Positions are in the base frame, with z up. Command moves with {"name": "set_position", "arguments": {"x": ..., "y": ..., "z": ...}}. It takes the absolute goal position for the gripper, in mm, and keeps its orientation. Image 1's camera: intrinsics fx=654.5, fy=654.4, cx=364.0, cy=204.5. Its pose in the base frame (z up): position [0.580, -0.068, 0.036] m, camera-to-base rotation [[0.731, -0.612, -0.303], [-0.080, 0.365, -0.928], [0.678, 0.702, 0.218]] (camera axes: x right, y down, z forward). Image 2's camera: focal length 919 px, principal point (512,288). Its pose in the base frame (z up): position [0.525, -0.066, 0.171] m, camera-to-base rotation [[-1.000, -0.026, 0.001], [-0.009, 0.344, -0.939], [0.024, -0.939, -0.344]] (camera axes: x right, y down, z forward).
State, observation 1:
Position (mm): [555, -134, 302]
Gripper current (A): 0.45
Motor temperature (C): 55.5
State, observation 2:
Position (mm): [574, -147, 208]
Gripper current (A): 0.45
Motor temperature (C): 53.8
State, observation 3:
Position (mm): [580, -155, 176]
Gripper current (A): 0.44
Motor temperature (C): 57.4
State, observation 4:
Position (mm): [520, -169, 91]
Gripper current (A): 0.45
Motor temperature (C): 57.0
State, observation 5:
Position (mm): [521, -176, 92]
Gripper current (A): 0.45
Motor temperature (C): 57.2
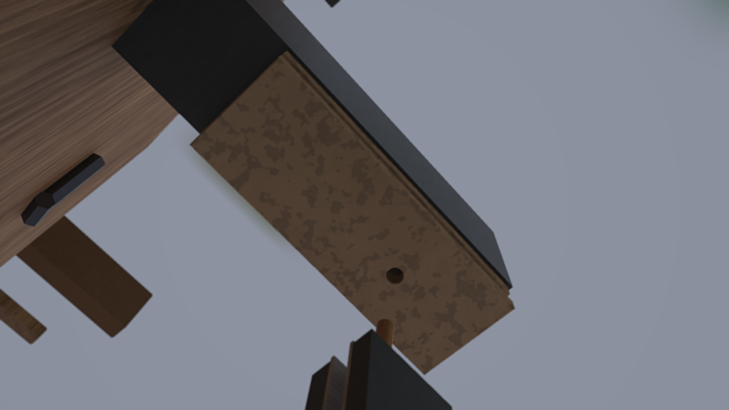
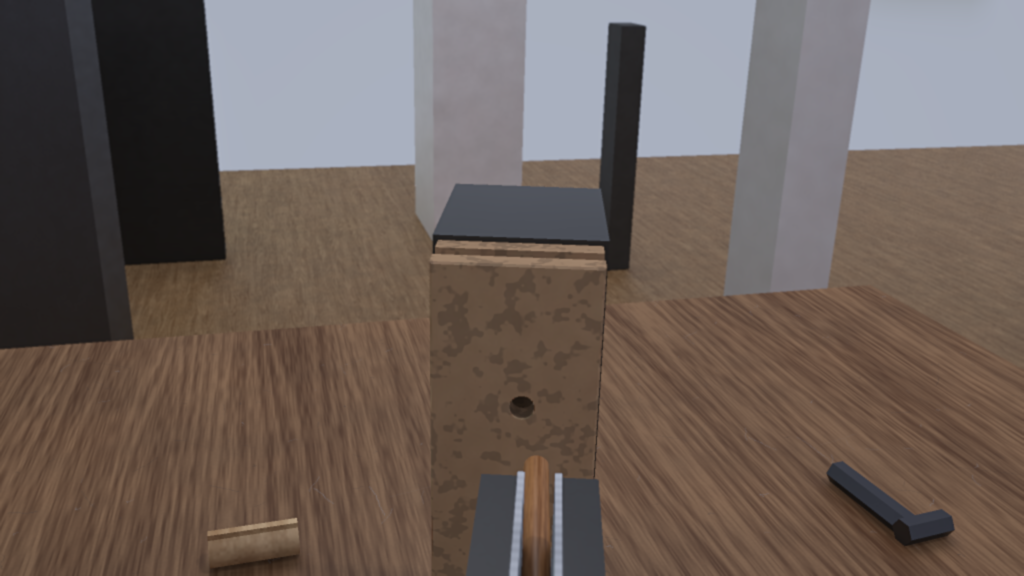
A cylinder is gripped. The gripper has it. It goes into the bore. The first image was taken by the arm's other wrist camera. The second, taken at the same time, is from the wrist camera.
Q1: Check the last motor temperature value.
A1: 57.2 C
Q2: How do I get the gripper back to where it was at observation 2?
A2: {"name": "set_position", "arguments": {"x": 574, "y": -147, "z": 208}}
